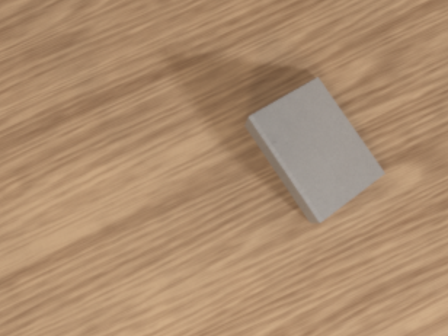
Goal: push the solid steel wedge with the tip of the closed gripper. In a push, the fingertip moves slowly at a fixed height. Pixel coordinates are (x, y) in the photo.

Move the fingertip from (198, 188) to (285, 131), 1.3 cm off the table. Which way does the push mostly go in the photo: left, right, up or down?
right

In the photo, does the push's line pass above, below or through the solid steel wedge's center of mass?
Above it

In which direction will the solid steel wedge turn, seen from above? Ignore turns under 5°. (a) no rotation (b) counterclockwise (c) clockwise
c
